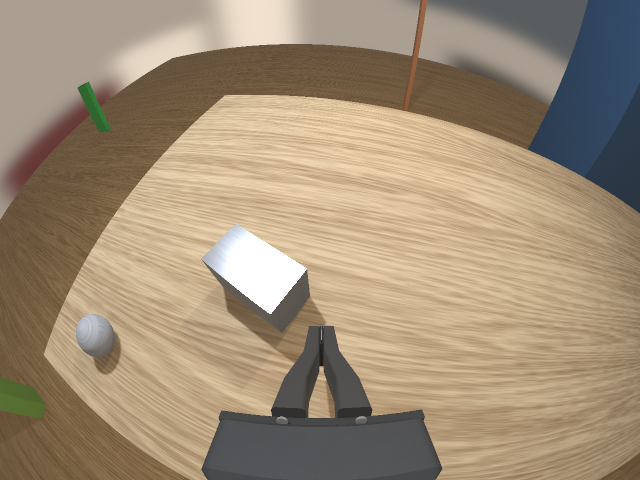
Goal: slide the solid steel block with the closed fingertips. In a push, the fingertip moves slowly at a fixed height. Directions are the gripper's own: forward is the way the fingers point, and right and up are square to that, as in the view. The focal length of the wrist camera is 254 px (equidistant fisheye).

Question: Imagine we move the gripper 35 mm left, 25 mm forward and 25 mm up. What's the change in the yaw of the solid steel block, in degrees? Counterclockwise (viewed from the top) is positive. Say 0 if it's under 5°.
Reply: 0
